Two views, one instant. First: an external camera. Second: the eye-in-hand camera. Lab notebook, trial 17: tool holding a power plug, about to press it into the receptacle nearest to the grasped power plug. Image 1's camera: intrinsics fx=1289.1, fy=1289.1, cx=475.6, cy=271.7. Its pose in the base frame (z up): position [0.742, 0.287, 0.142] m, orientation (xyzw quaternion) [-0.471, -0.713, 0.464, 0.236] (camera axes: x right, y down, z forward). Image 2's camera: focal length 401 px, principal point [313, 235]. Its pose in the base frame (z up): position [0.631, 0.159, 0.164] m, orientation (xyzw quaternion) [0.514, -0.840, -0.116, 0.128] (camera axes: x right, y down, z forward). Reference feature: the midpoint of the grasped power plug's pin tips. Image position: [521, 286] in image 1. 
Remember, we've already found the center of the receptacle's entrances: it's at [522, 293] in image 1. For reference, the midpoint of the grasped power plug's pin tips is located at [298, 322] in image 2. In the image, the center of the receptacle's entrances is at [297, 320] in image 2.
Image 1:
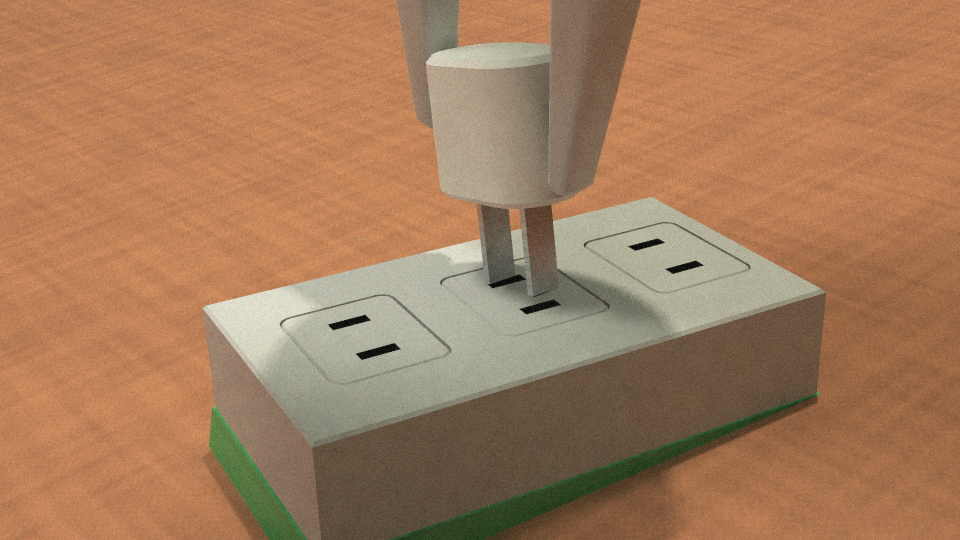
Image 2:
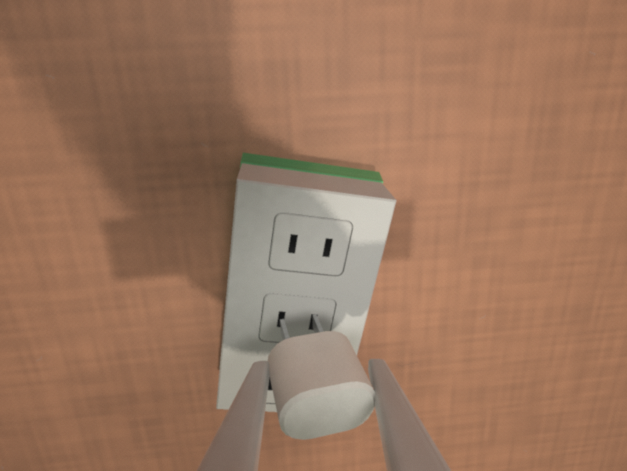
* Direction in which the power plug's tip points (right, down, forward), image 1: [0.11, 0.95, 0.29]
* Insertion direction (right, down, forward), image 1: [0.03, 0.90, 0.43]
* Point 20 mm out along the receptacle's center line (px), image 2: [299, 355]
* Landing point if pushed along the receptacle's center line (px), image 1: [521, 293]
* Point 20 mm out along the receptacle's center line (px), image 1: [521, 194]
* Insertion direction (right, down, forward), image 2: [-0.08, -0.40, 0.91]
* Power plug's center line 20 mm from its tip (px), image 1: [511, 183]
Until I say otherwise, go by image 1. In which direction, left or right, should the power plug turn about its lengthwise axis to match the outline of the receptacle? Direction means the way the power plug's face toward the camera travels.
Left
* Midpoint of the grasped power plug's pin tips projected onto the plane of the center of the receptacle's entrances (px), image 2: [298, 320]
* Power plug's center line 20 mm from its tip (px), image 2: [310, 357]
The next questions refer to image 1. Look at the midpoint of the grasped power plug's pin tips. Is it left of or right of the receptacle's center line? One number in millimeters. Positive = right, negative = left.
0
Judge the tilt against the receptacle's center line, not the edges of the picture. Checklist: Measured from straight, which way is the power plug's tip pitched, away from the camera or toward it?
The tip is pitched 8° toward the camera.
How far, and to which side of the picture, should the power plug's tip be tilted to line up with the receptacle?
5° to the left
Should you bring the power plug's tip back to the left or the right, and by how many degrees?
The left, 5°
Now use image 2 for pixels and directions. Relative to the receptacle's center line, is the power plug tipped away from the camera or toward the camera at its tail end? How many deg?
2 deg away
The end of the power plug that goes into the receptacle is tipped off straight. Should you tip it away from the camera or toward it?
away
